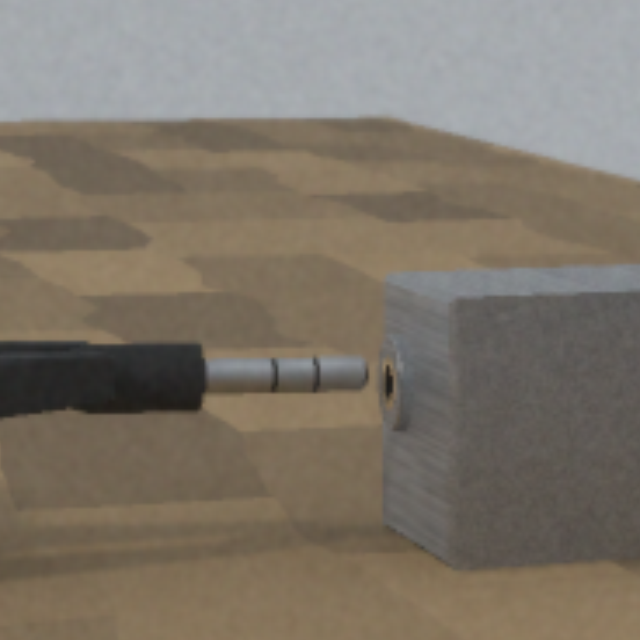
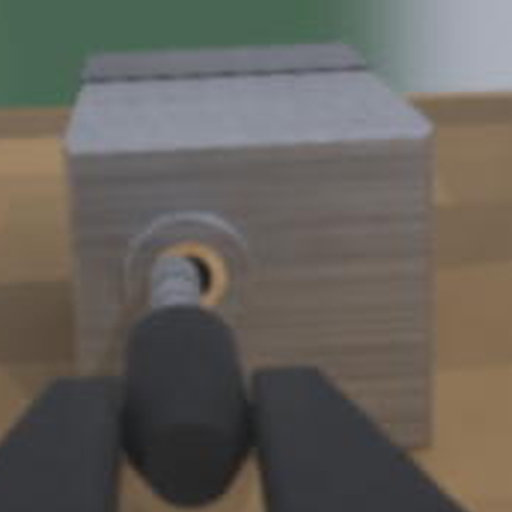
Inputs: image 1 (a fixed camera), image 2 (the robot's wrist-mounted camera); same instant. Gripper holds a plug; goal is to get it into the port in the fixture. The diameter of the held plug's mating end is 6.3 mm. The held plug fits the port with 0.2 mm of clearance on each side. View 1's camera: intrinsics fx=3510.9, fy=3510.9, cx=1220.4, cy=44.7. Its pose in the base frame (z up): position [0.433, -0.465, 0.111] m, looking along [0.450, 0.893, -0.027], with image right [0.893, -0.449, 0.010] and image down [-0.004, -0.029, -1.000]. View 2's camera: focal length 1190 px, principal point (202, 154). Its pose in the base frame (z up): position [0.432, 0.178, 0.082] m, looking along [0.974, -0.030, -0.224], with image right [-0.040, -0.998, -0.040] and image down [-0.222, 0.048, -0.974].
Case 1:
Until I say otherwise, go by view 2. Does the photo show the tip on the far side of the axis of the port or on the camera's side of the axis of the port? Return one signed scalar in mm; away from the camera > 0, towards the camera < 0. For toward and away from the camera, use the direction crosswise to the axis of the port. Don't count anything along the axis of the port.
-1.7
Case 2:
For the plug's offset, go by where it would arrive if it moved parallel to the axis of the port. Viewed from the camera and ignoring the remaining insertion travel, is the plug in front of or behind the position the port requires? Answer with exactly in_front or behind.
in_front
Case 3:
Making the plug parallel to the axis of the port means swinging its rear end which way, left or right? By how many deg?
left, 0.6 degrees
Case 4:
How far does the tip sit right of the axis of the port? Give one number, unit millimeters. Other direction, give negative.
-1.9
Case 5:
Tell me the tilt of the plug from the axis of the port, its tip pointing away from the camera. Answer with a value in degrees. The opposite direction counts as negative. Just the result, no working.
+1.6
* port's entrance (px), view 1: (388, 383)
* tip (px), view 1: (365, 374)
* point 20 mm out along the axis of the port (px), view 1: (278, 388)
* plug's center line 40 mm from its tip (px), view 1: (140, 378)
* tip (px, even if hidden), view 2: (174, 276)
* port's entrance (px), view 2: (188, 278)
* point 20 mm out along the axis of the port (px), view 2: (193, 332)
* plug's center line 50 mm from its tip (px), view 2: (188, 437)
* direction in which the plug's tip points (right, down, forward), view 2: [-0.05, -0.19, 0.98]
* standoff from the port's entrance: 3.8 mm
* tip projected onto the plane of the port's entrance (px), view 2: (173, 267)
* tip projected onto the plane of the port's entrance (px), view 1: (386, 373)
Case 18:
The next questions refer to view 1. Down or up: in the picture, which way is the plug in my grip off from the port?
up
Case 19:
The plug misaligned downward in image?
No
